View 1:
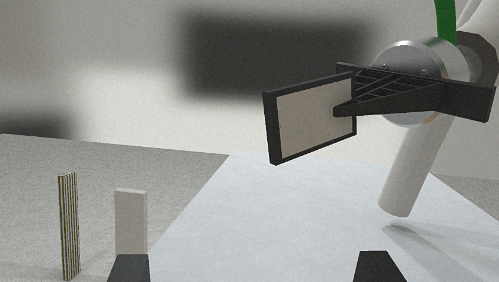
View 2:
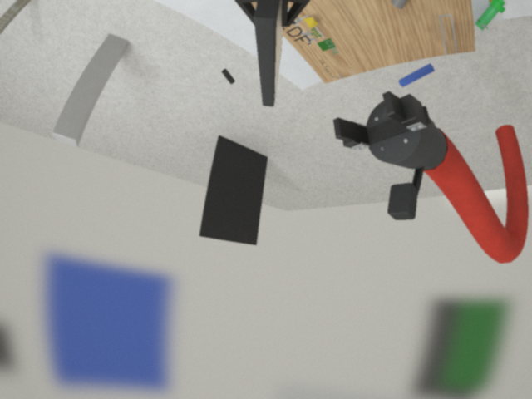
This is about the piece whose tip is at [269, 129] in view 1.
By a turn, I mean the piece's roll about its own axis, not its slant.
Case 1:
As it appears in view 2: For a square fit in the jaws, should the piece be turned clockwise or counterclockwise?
counterclockwise

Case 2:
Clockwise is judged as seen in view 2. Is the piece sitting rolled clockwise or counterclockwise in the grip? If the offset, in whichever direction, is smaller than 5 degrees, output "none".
clockwise

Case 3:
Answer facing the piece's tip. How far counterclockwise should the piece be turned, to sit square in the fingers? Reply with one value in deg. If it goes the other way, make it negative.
-7
